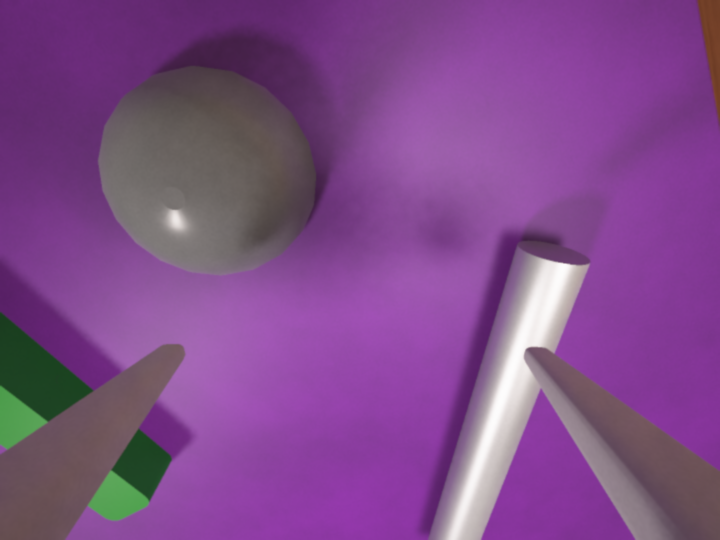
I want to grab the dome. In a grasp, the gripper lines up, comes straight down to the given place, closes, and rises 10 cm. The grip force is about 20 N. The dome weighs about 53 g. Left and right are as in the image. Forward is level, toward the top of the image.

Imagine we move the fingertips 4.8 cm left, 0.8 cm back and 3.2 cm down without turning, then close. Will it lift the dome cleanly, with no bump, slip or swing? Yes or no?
No

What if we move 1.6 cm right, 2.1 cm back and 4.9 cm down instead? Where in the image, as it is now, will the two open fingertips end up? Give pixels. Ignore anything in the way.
[285, 323] and [504, 325]

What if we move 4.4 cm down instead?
[235, 281] and [475, 284]

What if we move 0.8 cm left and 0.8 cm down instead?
[168, 335] and [484, 337]

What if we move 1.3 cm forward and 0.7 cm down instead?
[186, 296] and [521, 300]

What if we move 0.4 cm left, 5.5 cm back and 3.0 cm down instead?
[234, 418] and [460, 419]

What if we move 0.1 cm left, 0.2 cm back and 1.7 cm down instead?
[205, 324] and [496, 326]

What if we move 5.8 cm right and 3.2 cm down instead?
[389, 295] and [648, 298]
